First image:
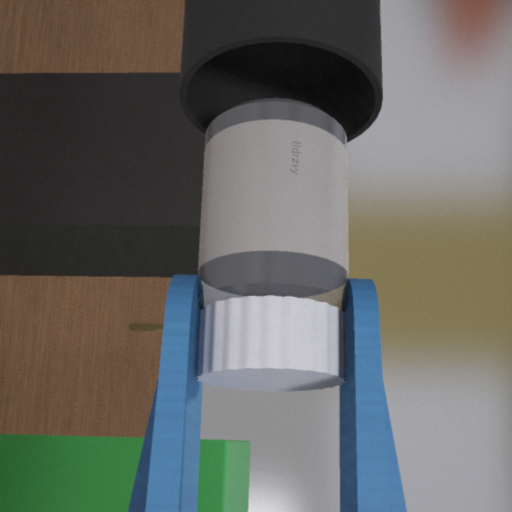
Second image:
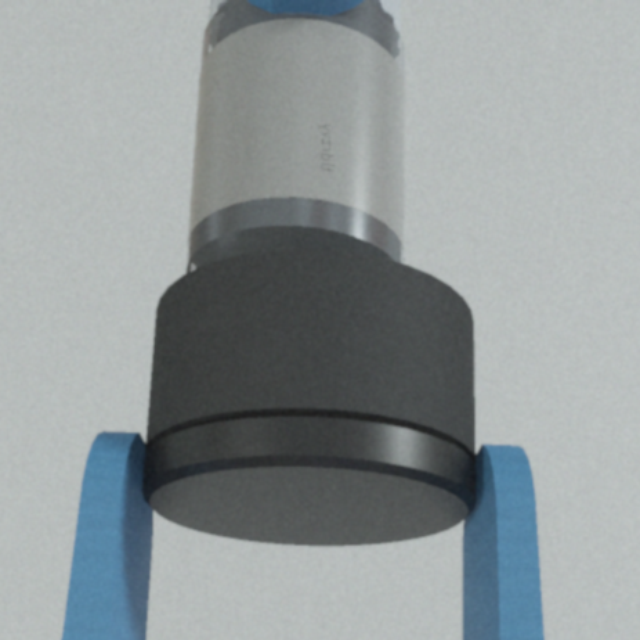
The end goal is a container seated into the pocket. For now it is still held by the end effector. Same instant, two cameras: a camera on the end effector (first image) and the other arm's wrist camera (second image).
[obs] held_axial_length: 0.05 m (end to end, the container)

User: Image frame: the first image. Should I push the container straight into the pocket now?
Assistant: Yes. It's lined up and straight, so push it straight in.
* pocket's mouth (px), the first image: (281, 105)
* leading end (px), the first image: (276, 133)
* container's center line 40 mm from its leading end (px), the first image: (272, 328)
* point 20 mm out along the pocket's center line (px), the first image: (279, 198)
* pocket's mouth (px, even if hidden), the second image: (315, 327)
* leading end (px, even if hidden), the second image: (294, 296)
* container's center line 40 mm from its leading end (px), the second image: (304, 32)
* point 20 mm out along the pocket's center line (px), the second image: (319, 187)
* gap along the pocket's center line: 4.6 mm
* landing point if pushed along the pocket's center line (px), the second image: (293, 329)
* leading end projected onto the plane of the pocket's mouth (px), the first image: (277, 113)

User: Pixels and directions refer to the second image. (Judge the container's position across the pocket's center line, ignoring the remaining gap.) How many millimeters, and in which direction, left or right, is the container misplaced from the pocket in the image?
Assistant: 2.8 mm, left

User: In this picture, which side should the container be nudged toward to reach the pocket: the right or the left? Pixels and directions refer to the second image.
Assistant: It should be nudged toward the right.

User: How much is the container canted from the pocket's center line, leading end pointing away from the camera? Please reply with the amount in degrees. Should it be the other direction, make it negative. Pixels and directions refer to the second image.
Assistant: 0.0
